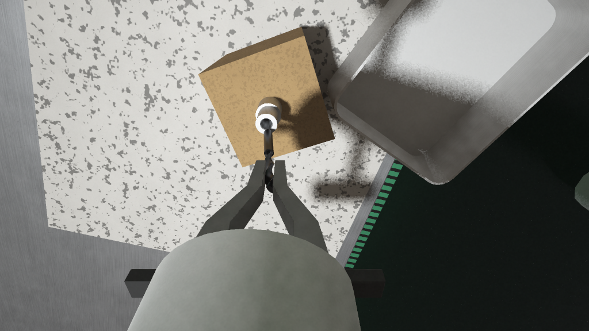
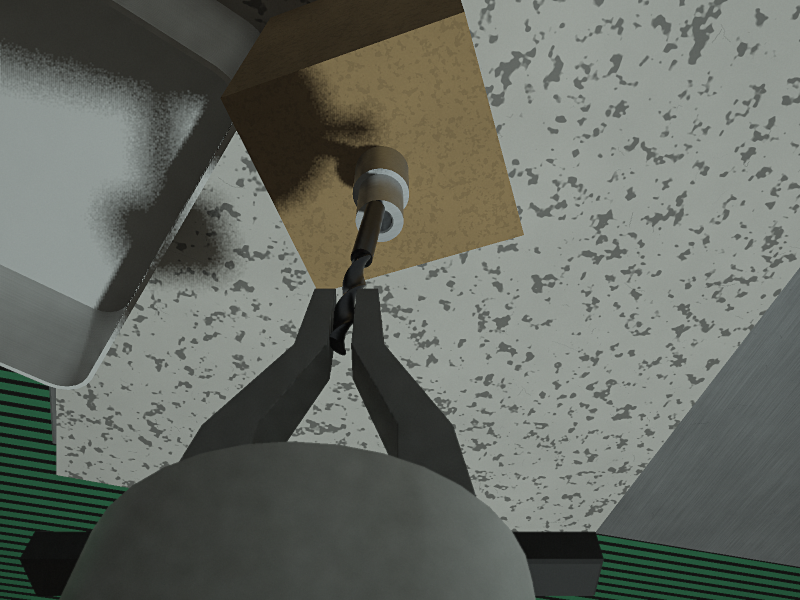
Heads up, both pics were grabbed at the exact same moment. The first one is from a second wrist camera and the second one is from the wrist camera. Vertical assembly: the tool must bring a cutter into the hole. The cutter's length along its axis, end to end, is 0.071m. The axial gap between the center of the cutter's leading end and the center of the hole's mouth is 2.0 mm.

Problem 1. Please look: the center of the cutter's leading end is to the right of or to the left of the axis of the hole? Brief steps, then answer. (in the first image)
Leading end at (267, 132), hole at (266, 124)
Gap along the axis ≈ 2.0 mm
Pushed straight in, it lands at (268, 131)
Its miss has a component of 3.5 px to the right
Scale that way ≈ 1.4 px/mm
Offset = 3.5 / 1.4 = 2.5 mm
Answer: right

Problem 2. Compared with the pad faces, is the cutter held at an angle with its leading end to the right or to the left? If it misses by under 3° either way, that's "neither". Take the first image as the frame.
left

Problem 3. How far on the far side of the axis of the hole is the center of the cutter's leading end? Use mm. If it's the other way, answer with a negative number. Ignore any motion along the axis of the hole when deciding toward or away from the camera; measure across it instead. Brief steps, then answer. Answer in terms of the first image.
The first image: leading end at (267, 132), hole at (266, 124)
The second image: leading end at (375, 208), hole at (379, 221)
Let g be the gap along the axis, d the offset away from the first image's camera, and s the offset to the right in the first image
s ≈ 2.5 mm
In the first image it looks 5.7 mm out along the axis: 0.35 g + 0.93 d - 0.01 s = 5.7
In the second image it looks -4.0 mm out along the axis: 0.49 g - 0.86 d - 0.16 s = -4.0
Solving: g = 2.1 mm, d = 5.4 mm
Answer: 5.4

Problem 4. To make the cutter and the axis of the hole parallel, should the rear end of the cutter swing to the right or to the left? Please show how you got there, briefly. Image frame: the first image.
Leading end at (267, 132)
50 mm back along its center line: (269, 168)
If it were straight, that would be at (261, 165)
The difference has a component of 9.0 px to the right
At about 1.76 px/mm, that's 9.0 / 1.76 = 5.1 mm
Its rear end leans asin(5.1 / 50) = 6° that way, so its leading end points to the left
Answer: left
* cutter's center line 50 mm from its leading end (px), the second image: (351, 295)
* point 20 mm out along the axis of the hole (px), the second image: (377, 254)
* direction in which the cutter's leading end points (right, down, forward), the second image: [0.10, -0.55, 0.83]
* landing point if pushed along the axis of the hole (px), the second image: (375, 205)

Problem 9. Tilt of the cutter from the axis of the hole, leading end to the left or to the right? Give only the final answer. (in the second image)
right

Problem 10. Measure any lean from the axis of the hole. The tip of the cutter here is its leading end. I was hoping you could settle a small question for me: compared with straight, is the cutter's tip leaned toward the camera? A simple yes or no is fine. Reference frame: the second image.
No

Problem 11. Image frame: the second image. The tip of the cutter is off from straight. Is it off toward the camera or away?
away
